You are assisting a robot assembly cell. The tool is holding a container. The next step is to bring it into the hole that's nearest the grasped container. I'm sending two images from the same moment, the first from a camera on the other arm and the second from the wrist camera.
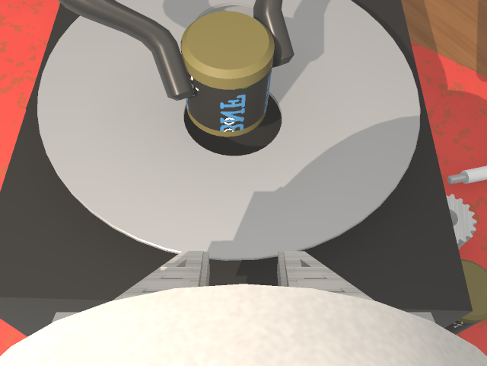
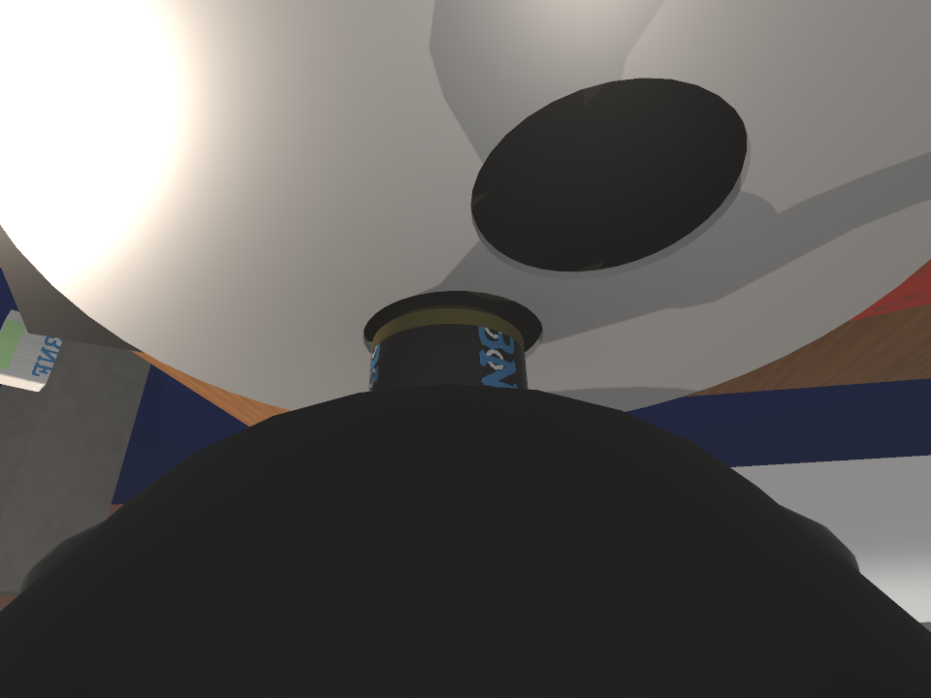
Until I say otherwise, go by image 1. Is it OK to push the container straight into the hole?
Yes. It's lined up and straight, so slide it straight in.
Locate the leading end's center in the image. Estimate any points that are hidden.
[226, 107]
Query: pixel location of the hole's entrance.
[233, 114]
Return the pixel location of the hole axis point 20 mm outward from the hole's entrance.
[234, 79]
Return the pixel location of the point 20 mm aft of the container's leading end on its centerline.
[227, 71]
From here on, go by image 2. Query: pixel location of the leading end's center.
[448, 340]
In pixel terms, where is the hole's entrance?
[453, 341]
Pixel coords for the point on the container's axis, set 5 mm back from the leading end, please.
[448, 361]
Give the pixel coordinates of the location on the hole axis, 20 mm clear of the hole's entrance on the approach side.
[455, 428]
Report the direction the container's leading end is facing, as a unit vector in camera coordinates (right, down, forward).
[-0.03, -0.89, 0.46]
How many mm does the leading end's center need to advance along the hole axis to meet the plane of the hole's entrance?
1.5 mm
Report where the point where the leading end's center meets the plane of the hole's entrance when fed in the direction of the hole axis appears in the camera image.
[448, 333]
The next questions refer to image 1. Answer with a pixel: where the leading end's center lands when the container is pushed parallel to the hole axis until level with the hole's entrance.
[226, 109]
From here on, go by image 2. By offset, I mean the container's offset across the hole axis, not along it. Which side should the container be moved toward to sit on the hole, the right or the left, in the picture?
right
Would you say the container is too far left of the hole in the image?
Yes
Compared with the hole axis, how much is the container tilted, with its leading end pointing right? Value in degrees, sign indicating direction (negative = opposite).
0
